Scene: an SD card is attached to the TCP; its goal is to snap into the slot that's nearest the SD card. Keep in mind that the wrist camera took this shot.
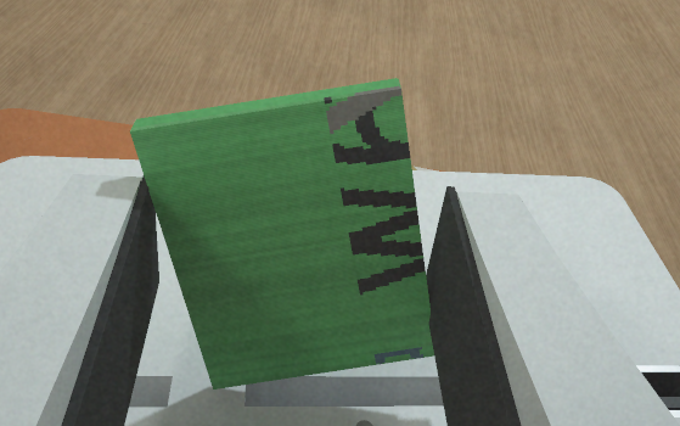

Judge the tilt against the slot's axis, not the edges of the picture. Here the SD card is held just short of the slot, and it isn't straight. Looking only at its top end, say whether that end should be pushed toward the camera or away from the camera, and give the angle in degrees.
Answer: Toward the camera, 5°
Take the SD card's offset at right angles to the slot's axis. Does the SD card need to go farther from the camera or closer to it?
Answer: Farther from the camera, by 0.7 mm.
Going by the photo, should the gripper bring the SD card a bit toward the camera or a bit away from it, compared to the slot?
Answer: A bit away from the camera, 0.7 mm.
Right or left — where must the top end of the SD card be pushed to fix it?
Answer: It must be pushed to the right.
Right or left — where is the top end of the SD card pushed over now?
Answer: It is pushed over to the left.
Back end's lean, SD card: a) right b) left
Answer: b
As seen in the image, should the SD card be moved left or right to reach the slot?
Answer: Right
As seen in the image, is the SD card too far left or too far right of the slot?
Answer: Too far left
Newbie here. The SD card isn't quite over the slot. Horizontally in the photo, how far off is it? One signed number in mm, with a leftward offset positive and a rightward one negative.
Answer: +4.3 mm
